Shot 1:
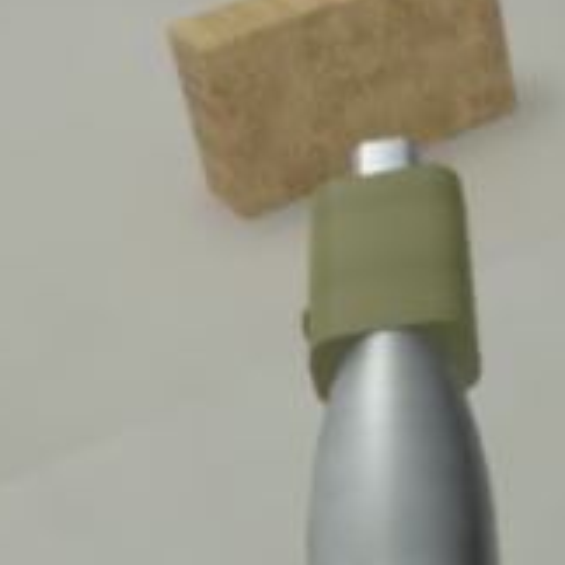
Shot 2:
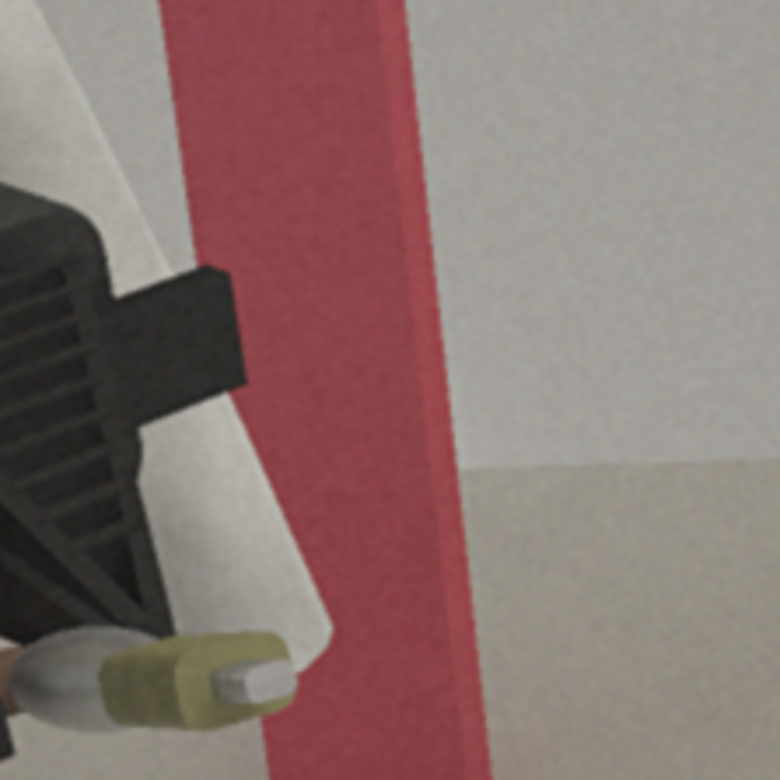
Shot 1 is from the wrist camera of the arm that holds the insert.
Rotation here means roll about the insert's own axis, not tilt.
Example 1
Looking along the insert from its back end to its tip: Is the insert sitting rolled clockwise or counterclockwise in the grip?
Counterclockwise

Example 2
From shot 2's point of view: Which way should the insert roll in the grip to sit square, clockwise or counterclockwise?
Counterclockwise

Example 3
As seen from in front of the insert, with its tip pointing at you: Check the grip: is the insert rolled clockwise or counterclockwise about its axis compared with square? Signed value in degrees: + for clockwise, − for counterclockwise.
+9
